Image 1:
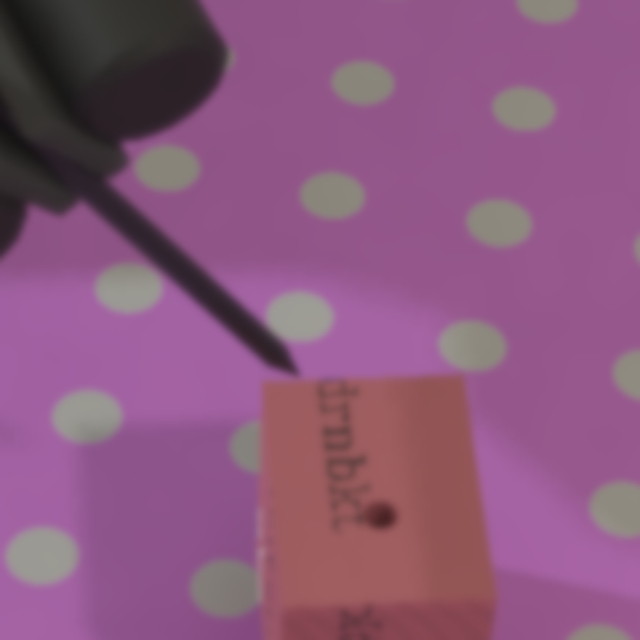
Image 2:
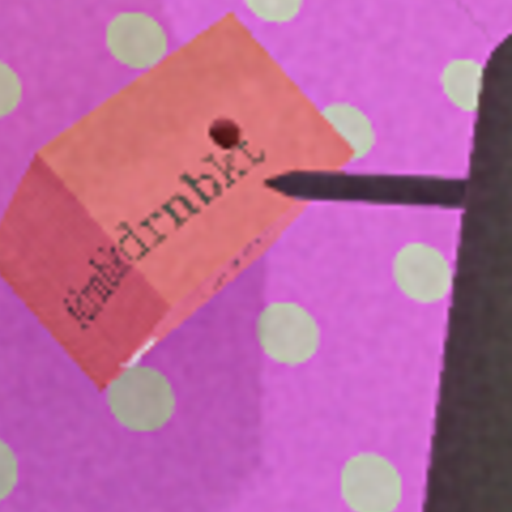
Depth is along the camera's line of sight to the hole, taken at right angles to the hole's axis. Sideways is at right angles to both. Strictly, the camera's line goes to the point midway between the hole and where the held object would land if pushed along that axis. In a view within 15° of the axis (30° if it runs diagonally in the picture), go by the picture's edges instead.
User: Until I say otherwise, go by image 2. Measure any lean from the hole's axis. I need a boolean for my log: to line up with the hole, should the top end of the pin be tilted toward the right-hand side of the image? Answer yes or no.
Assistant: no
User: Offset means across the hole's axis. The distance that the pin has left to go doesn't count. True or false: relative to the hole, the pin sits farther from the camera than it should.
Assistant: False
